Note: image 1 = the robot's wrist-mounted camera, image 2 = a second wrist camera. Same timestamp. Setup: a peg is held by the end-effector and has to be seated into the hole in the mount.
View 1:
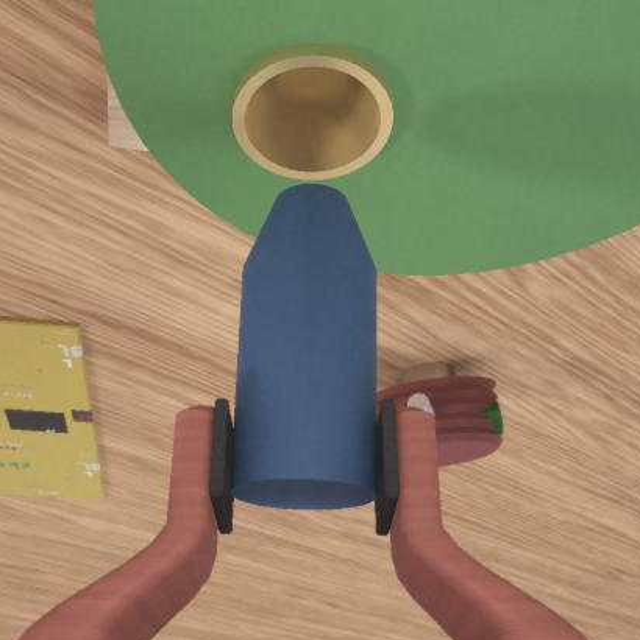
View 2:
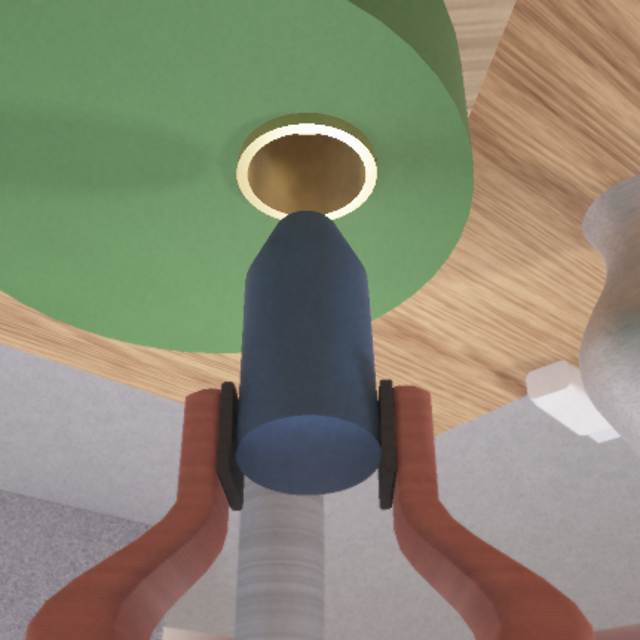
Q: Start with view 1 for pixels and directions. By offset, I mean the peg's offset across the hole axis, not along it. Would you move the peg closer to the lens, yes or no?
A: Yes
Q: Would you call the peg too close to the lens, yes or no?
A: No
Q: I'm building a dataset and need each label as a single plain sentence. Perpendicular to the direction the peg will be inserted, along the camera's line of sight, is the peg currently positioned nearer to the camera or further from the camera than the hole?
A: It is positioned further from the camera.
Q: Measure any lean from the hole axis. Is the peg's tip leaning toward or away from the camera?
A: It's leaning toward the camera.
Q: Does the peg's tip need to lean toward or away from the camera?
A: It needs to lean away from the camera.
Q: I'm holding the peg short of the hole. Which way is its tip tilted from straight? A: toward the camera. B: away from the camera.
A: A
